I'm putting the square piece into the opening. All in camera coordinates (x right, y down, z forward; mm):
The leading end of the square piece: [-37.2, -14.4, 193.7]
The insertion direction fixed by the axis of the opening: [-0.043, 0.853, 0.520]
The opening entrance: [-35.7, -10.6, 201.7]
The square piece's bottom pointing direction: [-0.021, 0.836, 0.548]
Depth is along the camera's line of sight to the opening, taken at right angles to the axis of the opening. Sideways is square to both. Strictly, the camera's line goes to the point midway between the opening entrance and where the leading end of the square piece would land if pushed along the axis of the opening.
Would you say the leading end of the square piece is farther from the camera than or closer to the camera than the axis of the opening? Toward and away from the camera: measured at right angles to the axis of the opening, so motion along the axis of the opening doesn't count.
Closer
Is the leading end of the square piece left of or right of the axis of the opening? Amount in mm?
2.6 mm left
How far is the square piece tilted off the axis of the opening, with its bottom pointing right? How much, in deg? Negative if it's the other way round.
+2
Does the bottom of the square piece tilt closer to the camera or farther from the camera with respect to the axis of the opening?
Farther
